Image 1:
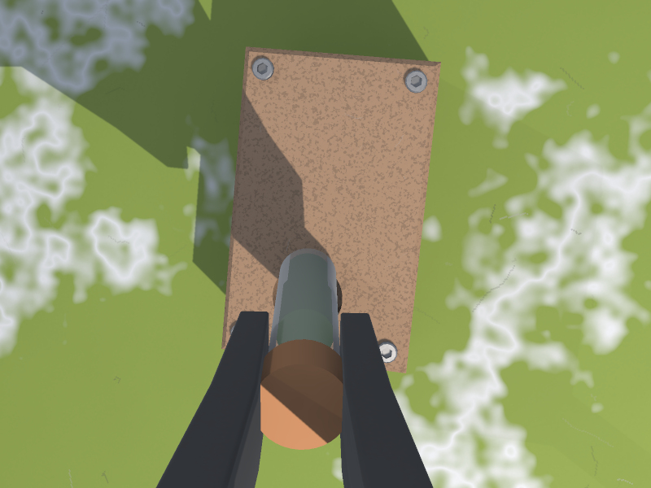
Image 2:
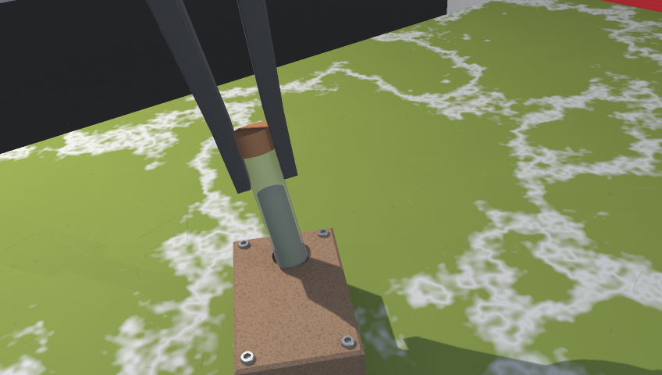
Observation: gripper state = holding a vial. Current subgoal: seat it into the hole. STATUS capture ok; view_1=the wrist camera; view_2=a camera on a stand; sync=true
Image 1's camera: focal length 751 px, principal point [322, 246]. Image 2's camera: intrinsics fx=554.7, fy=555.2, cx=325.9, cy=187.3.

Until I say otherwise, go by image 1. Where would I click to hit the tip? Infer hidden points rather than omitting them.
[307, 273]

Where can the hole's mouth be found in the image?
[307, 297]

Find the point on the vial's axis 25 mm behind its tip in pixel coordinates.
[305, 314]

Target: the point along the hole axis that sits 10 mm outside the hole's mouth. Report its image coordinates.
[300, 304]

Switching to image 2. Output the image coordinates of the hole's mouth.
[291, 254]

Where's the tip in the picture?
[292, 260]

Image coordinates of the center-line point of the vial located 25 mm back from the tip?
[277, 212]

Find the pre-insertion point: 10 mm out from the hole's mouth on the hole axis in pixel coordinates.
[289, 237]

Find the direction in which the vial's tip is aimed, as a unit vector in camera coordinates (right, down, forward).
[0.25, 0.89, 0.37]

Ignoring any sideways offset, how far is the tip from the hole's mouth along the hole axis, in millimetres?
1.9 mm

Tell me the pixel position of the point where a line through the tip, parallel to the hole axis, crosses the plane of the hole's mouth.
[293, 263]

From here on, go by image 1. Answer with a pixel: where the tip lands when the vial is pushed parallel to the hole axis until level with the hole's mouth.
[309, 272]

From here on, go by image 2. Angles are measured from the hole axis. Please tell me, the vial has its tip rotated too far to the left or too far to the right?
Too far to the right.

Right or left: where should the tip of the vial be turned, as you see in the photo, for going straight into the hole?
left

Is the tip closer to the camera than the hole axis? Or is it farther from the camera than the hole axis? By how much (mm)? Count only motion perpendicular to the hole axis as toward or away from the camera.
6.7 mm closer

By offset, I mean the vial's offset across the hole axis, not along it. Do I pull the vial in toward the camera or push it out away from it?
Push it out away from the camera, 6.7 mm.

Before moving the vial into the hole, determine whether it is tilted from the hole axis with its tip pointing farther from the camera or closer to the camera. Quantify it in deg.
12° closer

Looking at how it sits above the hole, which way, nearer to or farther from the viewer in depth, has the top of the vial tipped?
Away from the viewer

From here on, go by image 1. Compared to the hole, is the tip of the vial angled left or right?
Left.

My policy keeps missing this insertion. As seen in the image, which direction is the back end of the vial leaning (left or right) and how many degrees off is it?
Right, 8 degrees

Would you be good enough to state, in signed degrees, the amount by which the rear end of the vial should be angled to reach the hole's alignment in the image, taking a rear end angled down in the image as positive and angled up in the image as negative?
-13°
